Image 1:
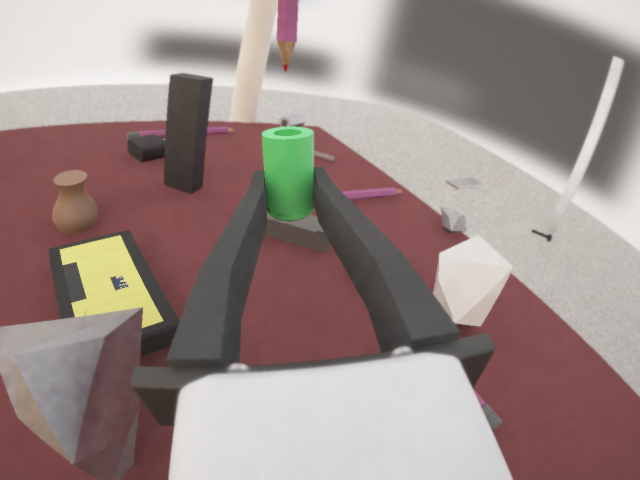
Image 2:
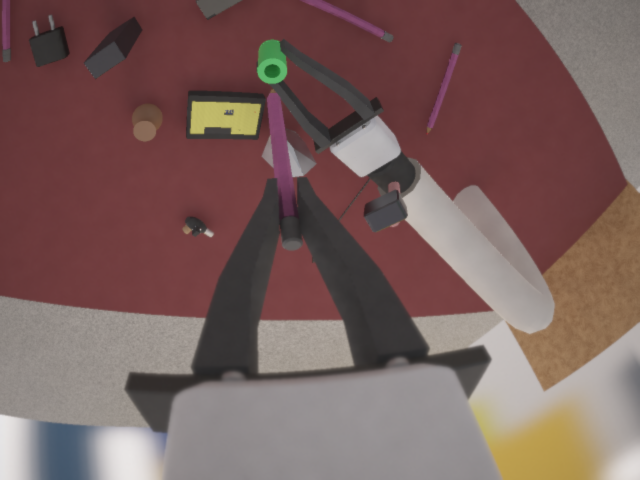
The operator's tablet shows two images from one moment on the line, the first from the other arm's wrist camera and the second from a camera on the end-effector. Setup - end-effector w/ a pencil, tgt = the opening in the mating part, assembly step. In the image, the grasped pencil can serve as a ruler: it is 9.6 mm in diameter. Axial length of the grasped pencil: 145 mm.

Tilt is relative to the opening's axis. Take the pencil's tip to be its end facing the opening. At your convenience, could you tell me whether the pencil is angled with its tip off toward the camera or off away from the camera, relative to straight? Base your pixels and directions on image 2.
Away
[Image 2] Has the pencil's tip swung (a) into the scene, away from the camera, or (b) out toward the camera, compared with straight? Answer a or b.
a
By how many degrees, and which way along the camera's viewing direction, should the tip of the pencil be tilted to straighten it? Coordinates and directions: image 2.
2.2° toward the camera
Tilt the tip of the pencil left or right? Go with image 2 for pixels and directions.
Right
